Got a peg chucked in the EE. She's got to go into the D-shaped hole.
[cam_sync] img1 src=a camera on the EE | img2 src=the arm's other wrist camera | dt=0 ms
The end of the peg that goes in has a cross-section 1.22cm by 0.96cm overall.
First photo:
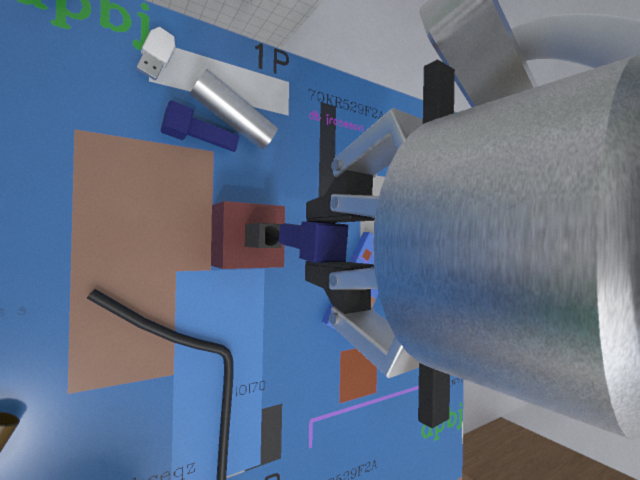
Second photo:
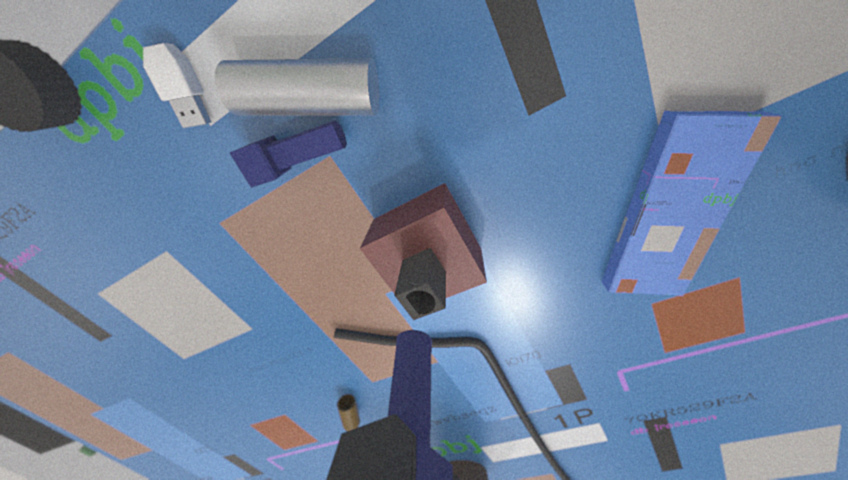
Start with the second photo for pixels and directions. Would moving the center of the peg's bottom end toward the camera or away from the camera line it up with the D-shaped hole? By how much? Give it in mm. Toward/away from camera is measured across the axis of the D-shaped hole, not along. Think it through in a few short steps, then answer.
The second photo: tip at x=413, y=341, D-shaped hole at x=419, y=302
The first photo: tip at x=285, y=234, D-shaped hole at x=270, y=235
Let g be the gap along the axis, d the offset away from the second photo's camera, and s the offset to the right in the second photo
s ≈ -0.5 mm
In the second photo it looks 12.9 mm out along the axis: 0.67 g + 0.74 d = 12.9
In the first photo it looks 8.0 mm out along the axis: 0.4 g - 0.56 d + 0.73 s = 8.0
Solving: g = 20.0 mm, d = -0.7 mm
So: 0.7 mm away
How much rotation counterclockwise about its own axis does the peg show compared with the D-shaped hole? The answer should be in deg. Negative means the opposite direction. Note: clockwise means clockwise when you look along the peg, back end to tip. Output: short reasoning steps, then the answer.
Across its tip, its midline runs from x=401, y=345 to x=426, y=337
Matched to the D-shaped hole, that would run from x=401, y=345 to x=426, y=337
So it's rolled about 0°
So: 0
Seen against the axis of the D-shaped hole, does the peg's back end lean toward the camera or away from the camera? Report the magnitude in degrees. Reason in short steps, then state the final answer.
Tip at x=413, y=341
20 mm back along its center line: x=409, y=400
If it were straight, that would be at x=406, y=397
The difference has a component of 3.4 px away from the camera
At about 2.1 px/mm, that's 3.4 / 2.1 = 1.6 mm
Its back end leans asin(1.6 / 20) = 5° that way, so its tip points toward the camera
So: 5 deg away
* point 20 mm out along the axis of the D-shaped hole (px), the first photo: x=285, y=235
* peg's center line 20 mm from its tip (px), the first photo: x=301, y=237
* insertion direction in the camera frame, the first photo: [-0.53, -0.01, 0.85]
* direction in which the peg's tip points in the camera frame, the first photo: [-0.52, -0.10, 0.85]
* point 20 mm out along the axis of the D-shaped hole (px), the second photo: x=415, y=343
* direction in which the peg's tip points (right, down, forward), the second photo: [0.03, -0.58, 0.81]
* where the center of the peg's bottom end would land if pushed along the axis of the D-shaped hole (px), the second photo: x=418, y=301
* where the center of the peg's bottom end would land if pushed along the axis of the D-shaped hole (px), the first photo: x=270, y=234
